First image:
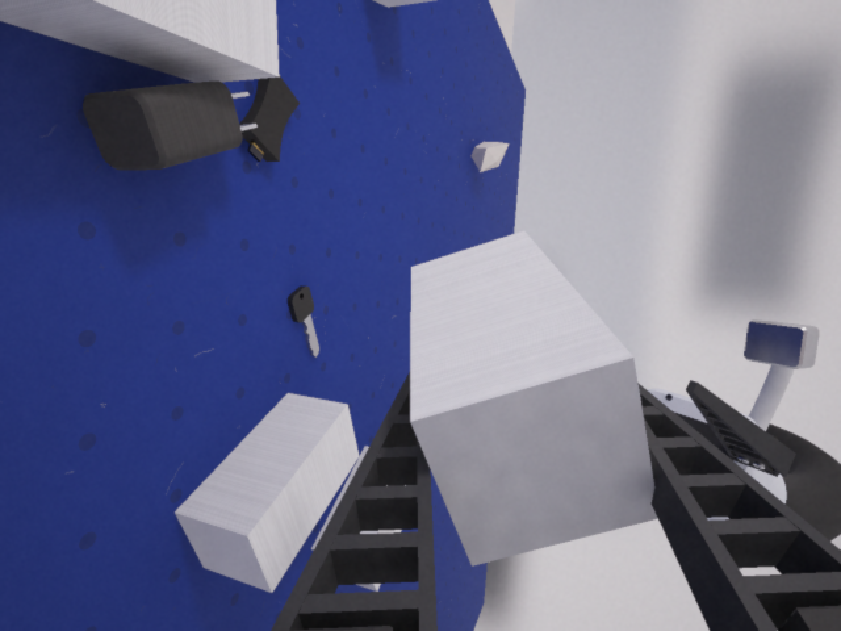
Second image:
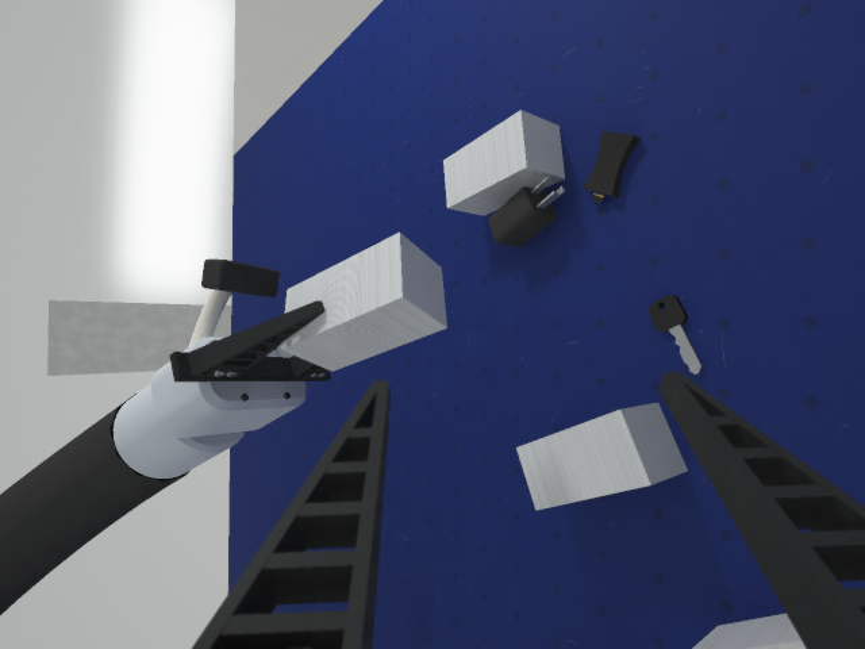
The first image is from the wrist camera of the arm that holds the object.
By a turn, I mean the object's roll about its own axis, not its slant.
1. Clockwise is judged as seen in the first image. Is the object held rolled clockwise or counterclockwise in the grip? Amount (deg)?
17° counterclockwise
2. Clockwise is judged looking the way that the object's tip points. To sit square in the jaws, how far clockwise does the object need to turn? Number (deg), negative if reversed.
17
